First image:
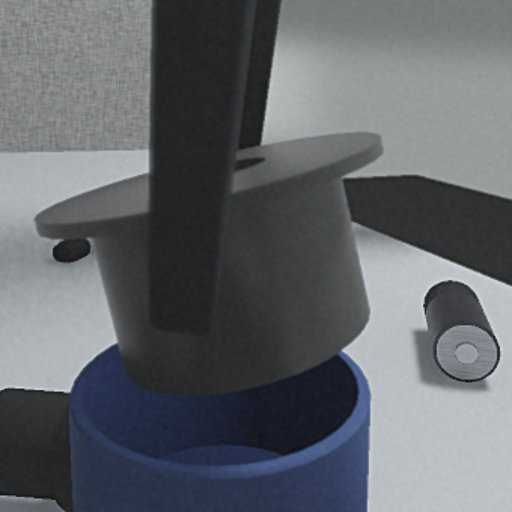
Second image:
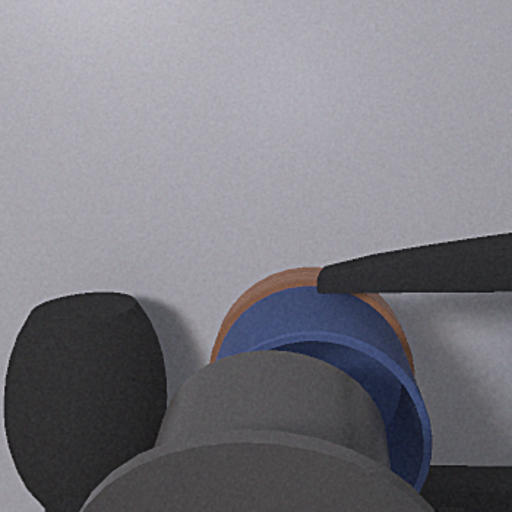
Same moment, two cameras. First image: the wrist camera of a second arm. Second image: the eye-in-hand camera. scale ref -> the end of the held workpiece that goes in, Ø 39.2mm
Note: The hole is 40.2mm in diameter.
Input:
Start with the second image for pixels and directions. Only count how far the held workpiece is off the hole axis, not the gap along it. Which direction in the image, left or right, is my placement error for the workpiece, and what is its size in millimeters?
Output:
Left, 7.1 mm
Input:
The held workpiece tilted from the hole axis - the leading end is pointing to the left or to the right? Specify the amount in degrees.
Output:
1° right
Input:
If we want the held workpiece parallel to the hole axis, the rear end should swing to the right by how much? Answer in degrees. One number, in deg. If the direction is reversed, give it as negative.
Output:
1
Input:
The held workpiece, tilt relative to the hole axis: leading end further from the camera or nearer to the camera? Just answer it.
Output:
nearer
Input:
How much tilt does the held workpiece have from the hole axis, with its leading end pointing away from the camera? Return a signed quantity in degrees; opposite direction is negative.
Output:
-13
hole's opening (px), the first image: [221, 378]
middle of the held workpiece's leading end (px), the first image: [246, 329]
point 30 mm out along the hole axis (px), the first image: [220, 178]
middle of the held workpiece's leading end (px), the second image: [273, 443]
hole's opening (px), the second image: [313, 446]
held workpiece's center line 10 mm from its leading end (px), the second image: [269, 493]
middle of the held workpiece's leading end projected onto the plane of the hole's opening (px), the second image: [274, 428]
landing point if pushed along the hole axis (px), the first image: [246, 356]
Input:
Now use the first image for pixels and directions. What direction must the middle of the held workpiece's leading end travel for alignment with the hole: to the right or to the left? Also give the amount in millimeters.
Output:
3.9 mm left
